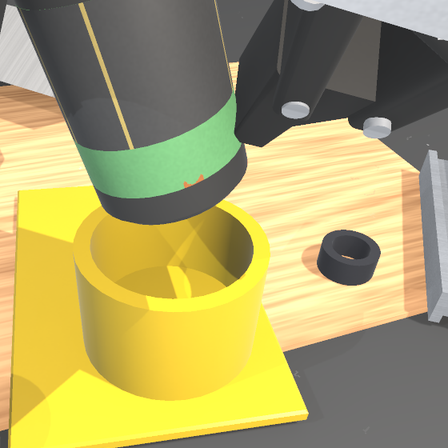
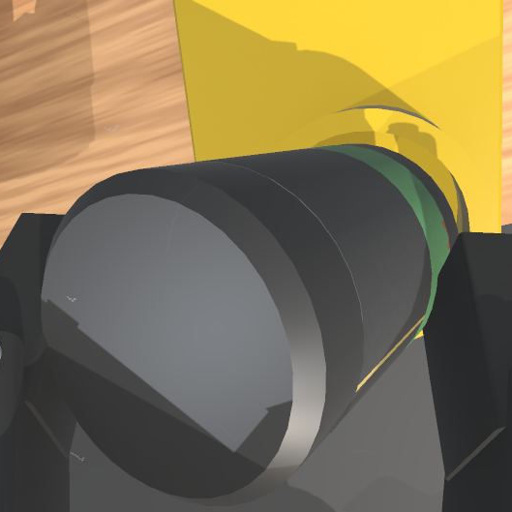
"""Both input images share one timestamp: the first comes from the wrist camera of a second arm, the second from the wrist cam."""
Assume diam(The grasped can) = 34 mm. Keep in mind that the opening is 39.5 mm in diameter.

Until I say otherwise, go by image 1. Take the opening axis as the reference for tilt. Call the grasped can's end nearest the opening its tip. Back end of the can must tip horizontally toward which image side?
Right
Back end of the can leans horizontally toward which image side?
Left
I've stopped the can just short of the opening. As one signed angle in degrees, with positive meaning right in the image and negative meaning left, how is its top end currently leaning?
-17°
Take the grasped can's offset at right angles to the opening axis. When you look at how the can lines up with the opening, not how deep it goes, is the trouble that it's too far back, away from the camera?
Yes
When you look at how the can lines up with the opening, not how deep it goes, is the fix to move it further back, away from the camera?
No
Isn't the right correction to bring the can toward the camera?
Yes
